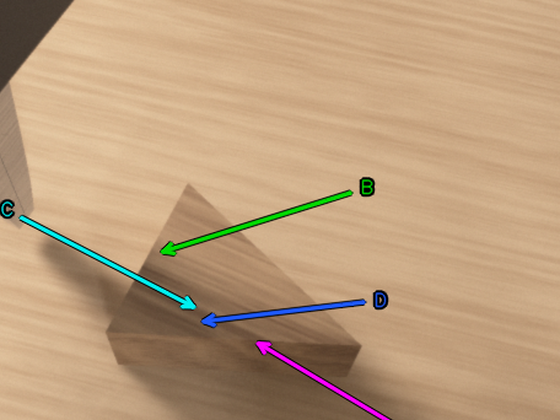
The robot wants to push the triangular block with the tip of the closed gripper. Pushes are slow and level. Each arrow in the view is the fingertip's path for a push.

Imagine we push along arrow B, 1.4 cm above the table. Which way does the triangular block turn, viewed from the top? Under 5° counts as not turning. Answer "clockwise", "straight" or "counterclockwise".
counterclockwise
